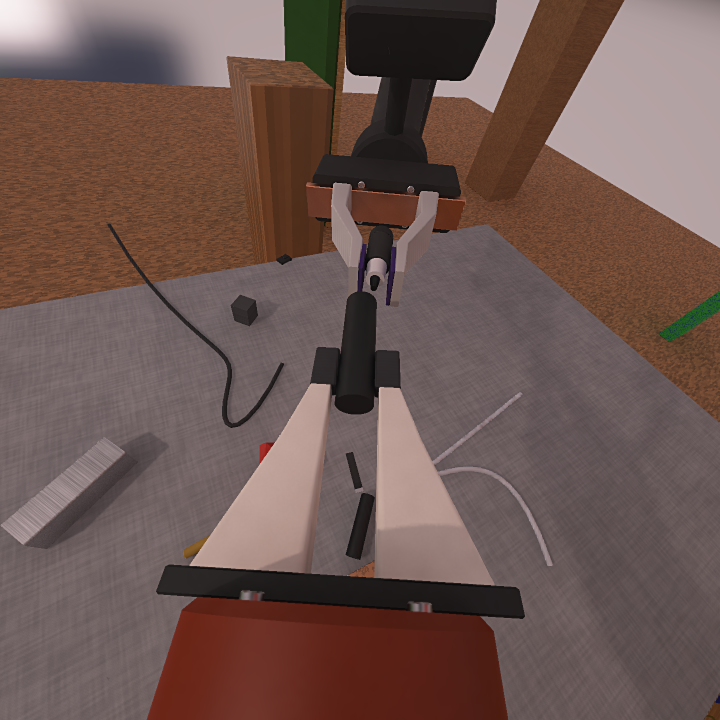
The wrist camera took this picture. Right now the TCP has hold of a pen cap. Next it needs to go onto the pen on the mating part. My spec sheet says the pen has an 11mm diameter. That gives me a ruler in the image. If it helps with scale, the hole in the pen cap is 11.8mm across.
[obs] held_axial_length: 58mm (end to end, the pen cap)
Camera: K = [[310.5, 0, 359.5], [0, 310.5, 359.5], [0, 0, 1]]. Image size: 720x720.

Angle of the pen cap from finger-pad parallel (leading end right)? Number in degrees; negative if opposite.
0
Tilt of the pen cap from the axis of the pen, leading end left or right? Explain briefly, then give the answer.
Leading end at [361, 302]
50 mm back along its center line: [355, 387]
If it were straight, that would be at [346, 386]
The difference has a component of 8.8 px right
At about 2.55 px/mm, that's 8.8 / 2.55 = 3.5 mm
Its tail end leans asin(3.5 / 50) = 4° that way, so its leading end points left
=> left
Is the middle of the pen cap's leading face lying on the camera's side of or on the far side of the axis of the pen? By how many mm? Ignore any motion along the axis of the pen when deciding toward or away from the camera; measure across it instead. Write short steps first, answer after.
Leading end at [361, 302], pen at [373, 288]
Gap along the axis ≈ 10.0 mm
Pushed straight on, it lands at [364, 290]
Its miss has a component of 3.1 px away from the camera
Scale that way ≈ 1.57 px/mm
Offset = 3.1 / 1.57 = 2.0 mm
=> 2.0 mm to the far side
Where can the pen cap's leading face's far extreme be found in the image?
[360, 313]
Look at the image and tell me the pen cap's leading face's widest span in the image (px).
30
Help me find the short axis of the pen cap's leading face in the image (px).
23
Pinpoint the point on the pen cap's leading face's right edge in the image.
[376, 304]
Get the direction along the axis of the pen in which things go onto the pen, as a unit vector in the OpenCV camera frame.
[0.12, -0.77, 0.63]
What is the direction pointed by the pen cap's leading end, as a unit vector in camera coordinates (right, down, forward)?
[0.05, -0.78, 0.62]
